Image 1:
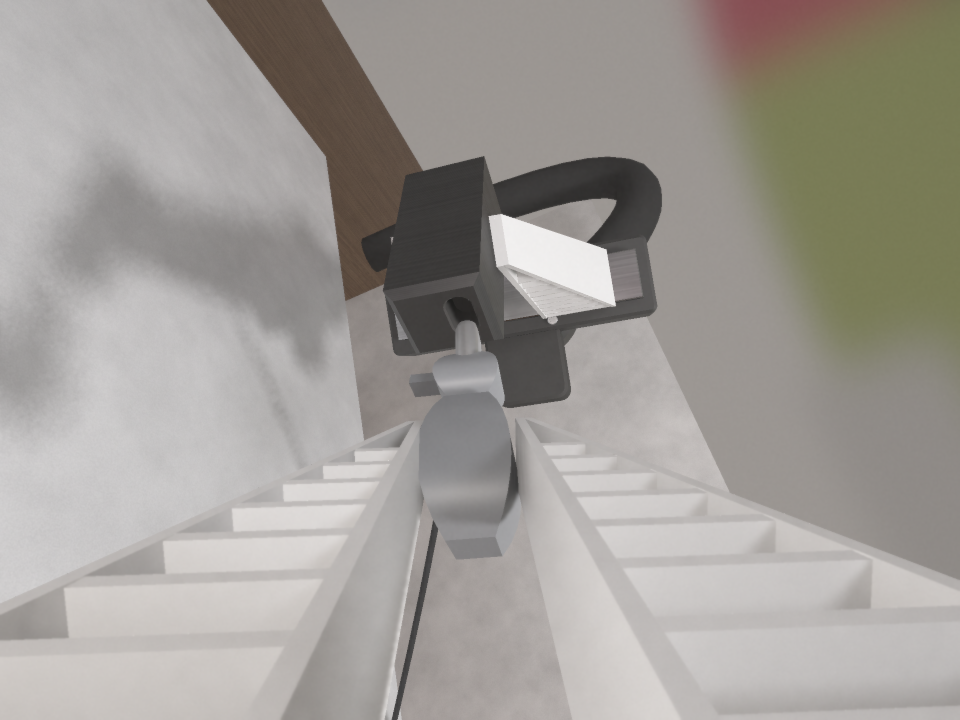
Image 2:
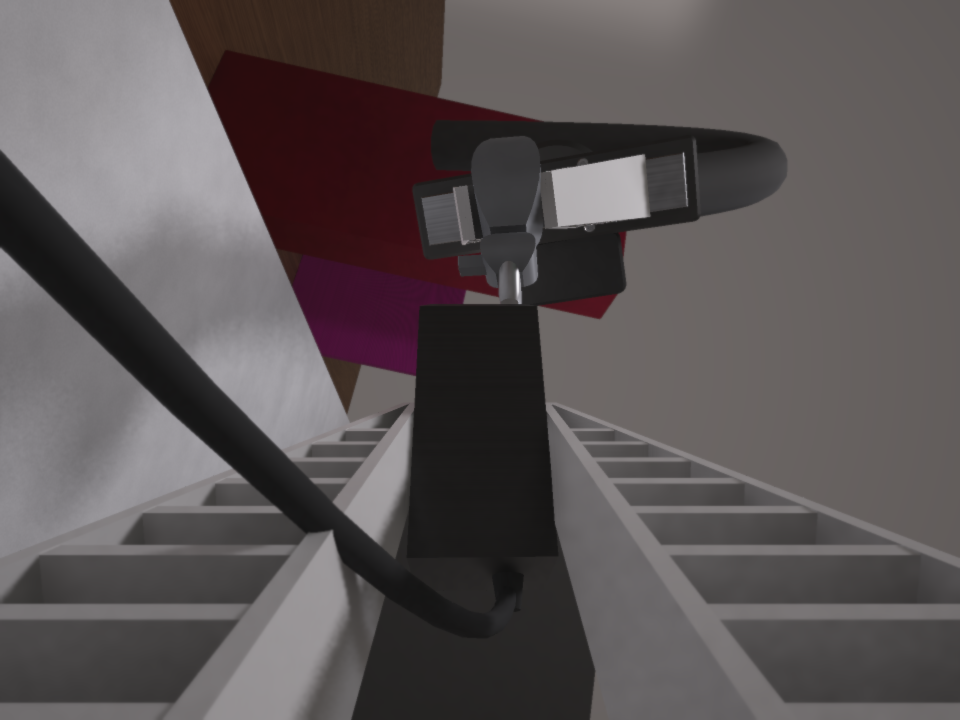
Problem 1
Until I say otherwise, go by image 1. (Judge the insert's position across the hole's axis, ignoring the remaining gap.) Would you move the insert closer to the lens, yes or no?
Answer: No
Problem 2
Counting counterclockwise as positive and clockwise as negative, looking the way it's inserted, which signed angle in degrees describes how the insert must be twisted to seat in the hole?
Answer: 8°
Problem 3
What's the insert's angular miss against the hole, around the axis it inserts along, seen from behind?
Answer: 8 degrees clockwise
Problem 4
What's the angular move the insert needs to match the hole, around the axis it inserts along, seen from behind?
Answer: 8 degrees counterclockwise
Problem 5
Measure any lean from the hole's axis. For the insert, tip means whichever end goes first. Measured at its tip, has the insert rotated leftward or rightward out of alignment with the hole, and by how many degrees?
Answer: Leftward, 4°
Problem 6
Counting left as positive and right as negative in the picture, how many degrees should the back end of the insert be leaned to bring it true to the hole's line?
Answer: 4°
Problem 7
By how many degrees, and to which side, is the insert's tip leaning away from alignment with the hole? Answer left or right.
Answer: 4 degrees, left
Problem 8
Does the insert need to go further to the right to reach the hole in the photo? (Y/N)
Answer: N
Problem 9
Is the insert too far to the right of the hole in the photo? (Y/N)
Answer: Y
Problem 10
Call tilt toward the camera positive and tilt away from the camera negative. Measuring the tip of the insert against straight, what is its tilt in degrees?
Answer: +7°
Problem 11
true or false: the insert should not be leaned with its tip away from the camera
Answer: false
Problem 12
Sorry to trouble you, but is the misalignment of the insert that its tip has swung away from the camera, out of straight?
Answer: No
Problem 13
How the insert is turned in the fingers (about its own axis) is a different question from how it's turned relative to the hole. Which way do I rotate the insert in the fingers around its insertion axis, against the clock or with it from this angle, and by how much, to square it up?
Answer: With the clock, 8°
